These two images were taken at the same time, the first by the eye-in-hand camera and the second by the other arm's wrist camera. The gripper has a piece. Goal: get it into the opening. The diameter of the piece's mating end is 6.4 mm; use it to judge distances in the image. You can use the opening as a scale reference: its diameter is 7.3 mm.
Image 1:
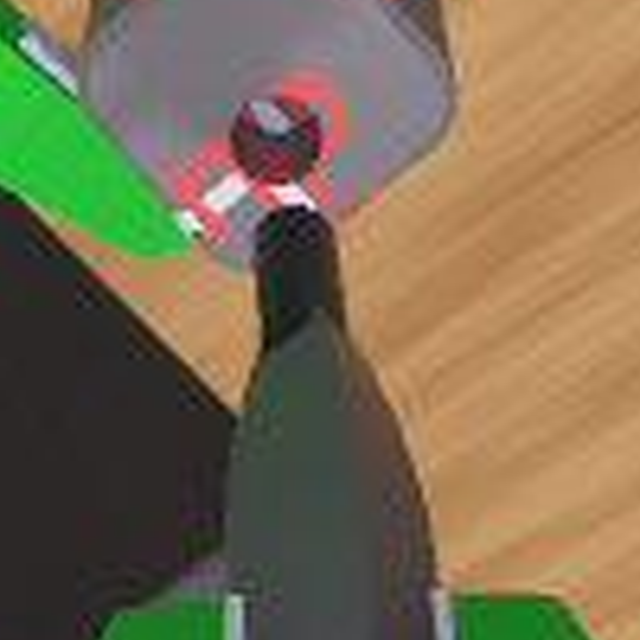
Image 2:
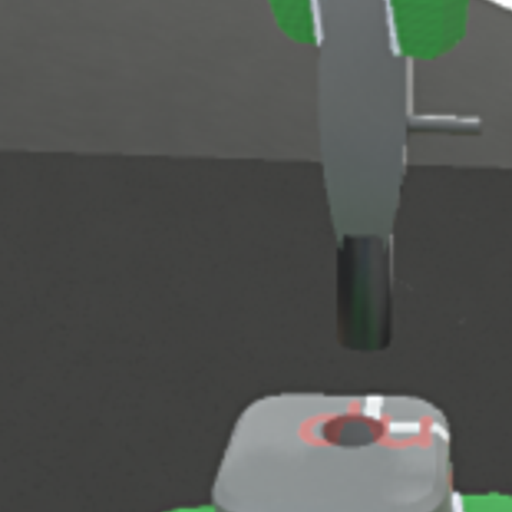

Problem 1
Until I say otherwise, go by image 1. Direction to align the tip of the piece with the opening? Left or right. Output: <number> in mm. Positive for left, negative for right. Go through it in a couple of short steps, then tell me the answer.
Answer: Tip at [294, 240], opening at [276, 141]
Gap along the axis ≈ 8.2 mm
Pushed straight in, it lands at [293, 187]
Its miss has a component of 15.6 px right
Scale that way ≈ 12.77 px/mm
Offset = 15.6 / 12.77 = 1.2 mm
Answer: 1.2
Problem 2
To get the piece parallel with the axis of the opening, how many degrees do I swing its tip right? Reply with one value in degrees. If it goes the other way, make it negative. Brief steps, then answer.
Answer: Tip at [294, 240]
30 mm back along its center line: [330, 562]
If it were straight, that would be at [300, 487]
The difference has a component of 29.6 px right
At about 16.18 px/mm, that's 29.6 / 16.18 = 1.8 mm
Its rear end leans asin(1.8 / 30) = 3° that way, so its tip points left
Answer: 3
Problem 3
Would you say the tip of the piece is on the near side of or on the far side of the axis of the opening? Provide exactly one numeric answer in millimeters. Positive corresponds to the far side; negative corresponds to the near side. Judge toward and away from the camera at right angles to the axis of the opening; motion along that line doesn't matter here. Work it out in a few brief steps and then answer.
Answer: Image 1: tip at [294, 240], opening at [276, 141]
Image 2: tip at [363, 343], opening at [352, 429]
Let g be the gap along the axis, d the offset away from image 1's camera, and s the offset to the right in image 1
s ≈ 1.2 mm
In image 1 it looks 6.9 mm out along the axis: 0.43 g + 0.9 d - 0.01 s = 6.9
In image 2 it looks 8.8 mm out along the axis: 0.88 g + 0.32 d + 0.34 s = 8.8
Solving: g = 8.2 mm, d = 3.8 mm
Answer: 3.8
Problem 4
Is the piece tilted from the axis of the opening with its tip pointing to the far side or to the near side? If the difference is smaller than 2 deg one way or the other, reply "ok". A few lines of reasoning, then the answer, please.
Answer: If it were straight, the piece would be seen about 28° from end-on
It's seen about 38° from end-on
Its rear end leans 38 - 28 = 10° to the far side, so its tip points to the near side
Answer: near side
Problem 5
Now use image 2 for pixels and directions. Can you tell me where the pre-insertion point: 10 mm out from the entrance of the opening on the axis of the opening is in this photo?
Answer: [347, 342]
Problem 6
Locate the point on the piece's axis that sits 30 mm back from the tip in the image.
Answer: [365, 81]
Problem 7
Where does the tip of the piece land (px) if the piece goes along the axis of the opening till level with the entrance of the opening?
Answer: [367, 413]
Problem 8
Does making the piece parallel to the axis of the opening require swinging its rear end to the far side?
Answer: no
